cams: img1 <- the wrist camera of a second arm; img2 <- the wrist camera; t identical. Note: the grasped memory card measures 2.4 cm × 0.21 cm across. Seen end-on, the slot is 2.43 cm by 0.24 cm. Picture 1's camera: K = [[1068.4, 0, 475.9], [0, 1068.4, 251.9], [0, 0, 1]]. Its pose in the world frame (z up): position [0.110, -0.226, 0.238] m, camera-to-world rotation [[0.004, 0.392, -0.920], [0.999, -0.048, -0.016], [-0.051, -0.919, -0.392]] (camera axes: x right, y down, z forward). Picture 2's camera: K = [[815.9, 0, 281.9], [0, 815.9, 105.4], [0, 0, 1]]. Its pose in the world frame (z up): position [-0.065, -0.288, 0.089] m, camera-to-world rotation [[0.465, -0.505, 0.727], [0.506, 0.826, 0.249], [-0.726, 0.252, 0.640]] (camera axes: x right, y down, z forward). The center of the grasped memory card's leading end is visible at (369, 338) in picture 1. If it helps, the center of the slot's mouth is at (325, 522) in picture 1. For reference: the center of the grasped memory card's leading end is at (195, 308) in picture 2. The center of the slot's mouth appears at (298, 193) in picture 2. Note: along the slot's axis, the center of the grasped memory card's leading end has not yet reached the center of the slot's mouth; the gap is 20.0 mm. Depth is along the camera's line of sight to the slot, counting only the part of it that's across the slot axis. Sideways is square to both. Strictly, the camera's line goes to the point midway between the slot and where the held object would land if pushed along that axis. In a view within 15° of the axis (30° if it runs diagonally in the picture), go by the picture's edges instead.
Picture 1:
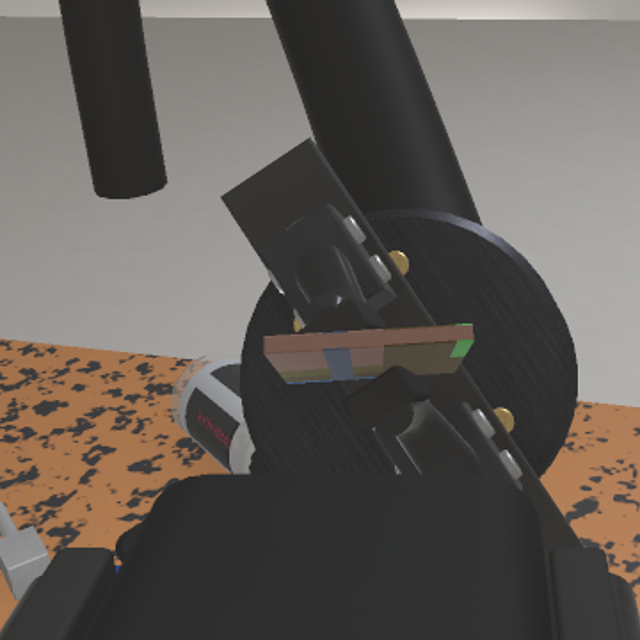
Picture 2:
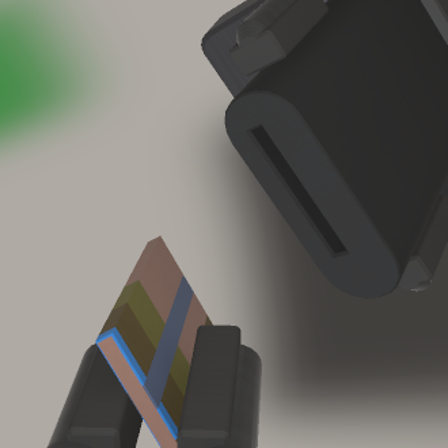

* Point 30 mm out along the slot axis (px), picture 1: (357, 390)
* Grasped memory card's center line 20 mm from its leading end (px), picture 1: (370, 360)
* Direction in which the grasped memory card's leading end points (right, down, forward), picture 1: [0.09, -0.22, -0.97]
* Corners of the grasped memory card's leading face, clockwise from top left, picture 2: (147, 241), (160, 235), (242, 373), (229, 379)
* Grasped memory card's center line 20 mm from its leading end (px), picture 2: (176, 376)
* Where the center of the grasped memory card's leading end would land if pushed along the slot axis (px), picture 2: (255, 225)
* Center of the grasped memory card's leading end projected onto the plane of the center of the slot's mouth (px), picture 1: (350, 420)
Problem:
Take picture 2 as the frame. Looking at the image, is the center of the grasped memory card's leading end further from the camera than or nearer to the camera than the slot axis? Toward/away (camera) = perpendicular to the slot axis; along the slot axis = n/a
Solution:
Further
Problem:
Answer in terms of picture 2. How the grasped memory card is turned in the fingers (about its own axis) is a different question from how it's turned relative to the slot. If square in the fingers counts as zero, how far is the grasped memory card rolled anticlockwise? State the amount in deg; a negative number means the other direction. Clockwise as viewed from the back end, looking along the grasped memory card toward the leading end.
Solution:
+30
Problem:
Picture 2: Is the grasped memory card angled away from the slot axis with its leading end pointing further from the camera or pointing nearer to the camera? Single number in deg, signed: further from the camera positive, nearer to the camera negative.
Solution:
+31
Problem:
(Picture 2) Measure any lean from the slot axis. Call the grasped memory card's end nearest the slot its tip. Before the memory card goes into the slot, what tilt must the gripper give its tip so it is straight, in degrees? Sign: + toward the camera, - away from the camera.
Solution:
+31°
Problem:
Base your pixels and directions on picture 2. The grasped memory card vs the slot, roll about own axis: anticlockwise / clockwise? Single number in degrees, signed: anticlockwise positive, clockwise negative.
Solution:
-3
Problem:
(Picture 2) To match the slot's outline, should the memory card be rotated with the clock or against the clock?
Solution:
against
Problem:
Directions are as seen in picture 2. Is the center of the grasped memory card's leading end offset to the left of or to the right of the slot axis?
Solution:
Left
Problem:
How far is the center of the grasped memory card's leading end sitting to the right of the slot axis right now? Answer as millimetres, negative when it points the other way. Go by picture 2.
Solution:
-2.5
